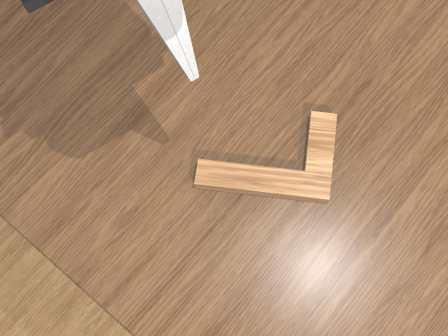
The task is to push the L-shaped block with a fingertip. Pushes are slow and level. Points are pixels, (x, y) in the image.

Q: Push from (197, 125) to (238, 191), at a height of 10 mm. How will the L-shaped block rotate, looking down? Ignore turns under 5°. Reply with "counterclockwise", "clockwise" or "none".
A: counterclockwise
